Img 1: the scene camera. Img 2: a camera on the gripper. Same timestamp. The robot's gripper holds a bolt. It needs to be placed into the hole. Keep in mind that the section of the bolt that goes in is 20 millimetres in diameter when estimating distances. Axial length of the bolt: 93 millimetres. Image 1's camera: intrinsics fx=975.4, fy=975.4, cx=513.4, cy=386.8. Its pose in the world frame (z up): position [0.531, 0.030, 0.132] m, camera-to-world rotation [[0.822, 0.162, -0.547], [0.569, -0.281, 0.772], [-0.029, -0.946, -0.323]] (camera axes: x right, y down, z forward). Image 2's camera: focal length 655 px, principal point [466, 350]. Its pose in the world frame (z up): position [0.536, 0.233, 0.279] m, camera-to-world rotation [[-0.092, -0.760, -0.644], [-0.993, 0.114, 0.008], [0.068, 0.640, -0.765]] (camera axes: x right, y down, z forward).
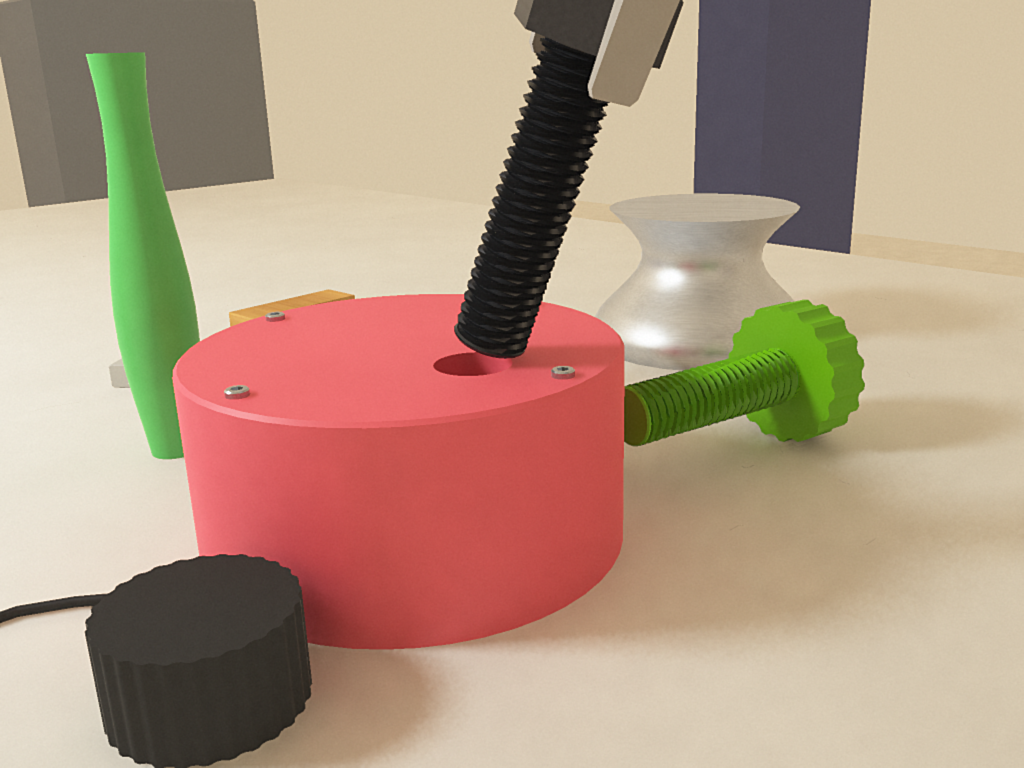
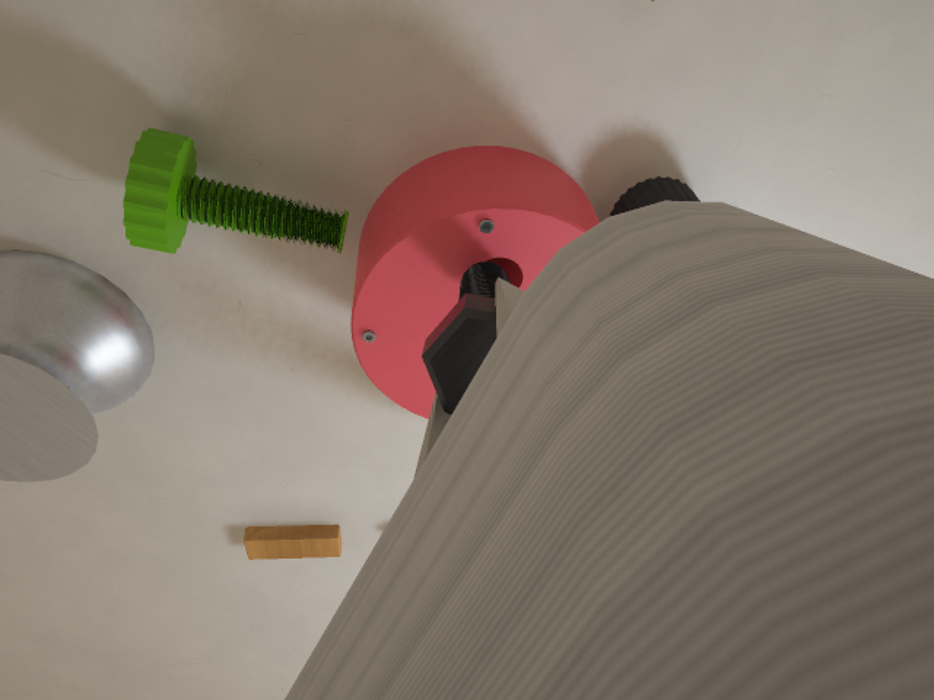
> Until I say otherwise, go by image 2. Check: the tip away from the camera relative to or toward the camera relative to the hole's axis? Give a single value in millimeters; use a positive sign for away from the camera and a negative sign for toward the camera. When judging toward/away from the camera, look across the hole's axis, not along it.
-2

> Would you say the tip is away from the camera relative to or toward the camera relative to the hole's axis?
Toward

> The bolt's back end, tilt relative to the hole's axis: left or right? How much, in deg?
Left, 1°

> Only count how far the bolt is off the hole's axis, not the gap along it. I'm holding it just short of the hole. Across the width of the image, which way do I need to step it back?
To the right.

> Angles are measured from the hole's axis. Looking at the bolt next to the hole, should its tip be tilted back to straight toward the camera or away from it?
Its tip should be tilted back toward the camera.

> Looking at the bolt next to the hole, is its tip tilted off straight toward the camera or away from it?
Its tip is tilted off away from the camera.
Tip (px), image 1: [489, 340]
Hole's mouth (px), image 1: [472, 363]
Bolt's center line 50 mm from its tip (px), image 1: [548, 156]
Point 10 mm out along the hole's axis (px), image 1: [471, 325]
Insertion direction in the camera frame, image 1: [0.03, 0.95, 0.32]
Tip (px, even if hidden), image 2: [485, 284]
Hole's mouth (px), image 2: [498, 278]
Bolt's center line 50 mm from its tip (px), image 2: [486, 322]
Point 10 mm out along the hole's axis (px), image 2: [500, 292]
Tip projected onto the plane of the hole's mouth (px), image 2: [484, 278]
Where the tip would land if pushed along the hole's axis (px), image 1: [490, 358]

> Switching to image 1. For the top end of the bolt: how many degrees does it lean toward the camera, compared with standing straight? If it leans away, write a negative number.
+10°

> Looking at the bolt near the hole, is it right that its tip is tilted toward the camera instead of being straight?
No
